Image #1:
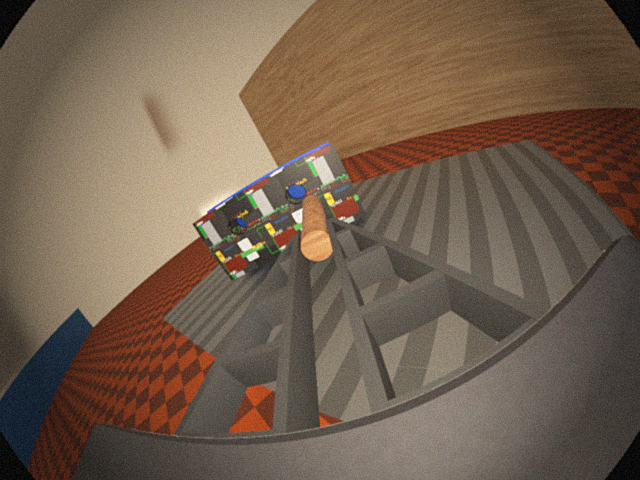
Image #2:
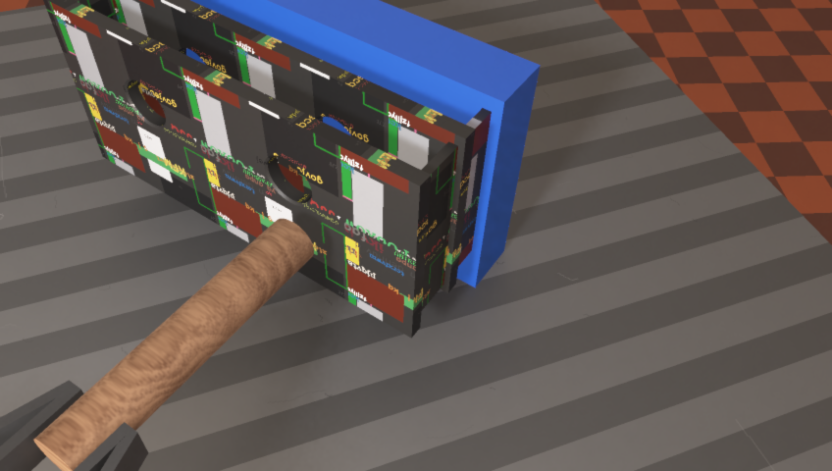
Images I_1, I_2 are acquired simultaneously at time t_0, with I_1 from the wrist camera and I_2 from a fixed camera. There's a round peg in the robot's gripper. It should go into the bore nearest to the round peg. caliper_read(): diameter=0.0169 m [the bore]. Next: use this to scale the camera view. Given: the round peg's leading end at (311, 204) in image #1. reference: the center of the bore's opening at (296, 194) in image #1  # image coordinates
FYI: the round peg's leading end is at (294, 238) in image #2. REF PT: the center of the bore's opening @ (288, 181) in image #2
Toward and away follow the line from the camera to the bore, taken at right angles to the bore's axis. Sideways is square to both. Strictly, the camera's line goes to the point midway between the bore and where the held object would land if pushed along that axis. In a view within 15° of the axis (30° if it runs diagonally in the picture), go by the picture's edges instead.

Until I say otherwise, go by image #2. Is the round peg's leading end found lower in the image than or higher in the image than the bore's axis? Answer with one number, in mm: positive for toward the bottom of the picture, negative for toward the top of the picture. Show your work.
Tip at (294, 238), bore at (288, 181)
Gap along the axis ≈ 9.3 mm
Pushed straight in, it lands at (313, 220)
Its miss has a component of 46.0 px toward the bottom of the picture
Scale that way ≈ 3.37 px/mm
Offset = 46.0 / 3.37 = 13.6 mm
Answer: 13.6
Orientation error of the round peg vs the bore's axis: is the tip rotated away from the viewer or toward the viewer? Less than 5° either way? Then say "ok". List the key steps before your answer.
If it were straight, the round peg would be seen about 62° from end-on
It's seen about 62° from end-on
Its rear end leans 62 - 62 = 0°
Answer: ok
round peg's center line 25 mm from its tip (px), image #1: (312, 212)
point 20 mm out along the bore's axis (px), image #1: (294, 200)
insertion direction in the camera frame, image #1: [-0.06, -0.38, 0.92]
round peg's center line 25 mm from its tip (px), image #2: (235, 293)
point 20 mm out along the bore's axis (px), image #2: (241, 221)
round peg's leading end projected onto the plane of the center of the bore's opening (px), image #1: (311, 201)
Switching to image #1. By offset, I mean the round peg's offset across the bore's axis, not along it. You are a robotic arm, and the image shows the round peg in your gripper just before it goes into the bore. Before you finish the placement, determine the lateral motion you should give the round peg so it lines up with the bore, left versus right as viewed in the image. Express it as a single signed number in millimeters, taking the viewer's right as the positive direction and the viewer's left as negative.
-12.9 mm
